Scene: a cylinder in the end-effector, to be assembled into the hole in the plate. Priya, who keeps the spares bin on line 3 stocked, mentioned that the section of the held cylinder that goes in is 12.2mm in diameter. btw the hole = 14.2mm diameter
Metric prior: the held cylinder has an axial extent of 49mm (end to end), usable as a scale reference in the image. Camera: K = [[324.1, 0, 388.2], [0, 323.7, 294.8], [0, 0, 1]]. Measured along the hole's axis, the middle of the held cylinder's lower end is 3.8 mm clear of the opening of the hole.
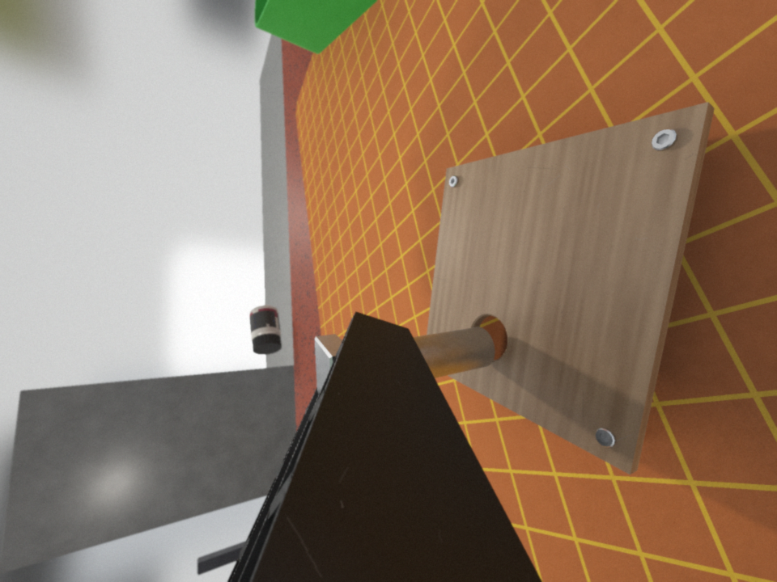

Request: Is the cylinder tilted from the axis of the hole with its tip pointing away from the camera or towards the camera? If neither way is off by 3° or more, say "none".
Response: Towards
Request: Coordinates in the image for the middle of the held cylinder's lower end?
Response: x=480, y=346
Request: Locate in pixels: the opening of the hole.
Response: x=487, y=337
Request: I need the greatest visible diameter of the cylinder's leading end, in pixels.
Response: 41
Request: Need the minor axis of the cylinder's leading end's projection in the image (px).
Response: 26
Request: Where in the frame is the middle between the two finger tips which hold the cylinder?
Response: x=364, y=349
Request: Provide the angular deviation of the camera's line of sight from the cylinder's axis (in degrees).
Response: 51
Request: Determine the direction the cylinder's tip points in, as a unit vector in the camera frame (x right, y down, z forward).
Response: [0.91, -0.08, 0.42]
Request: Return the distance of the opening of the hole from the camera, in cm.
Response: 10.7 cm
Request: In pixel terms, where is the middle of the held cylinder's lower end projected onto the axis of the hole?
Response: x=479, y=338
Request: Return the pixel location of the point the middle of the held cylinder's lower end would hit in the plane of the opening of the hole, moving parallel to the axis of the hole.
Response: x=489, y=346
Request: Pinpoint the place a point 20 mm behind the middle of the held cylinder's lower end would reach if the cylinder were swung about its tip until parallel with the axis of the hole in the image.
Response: x=429, y=351
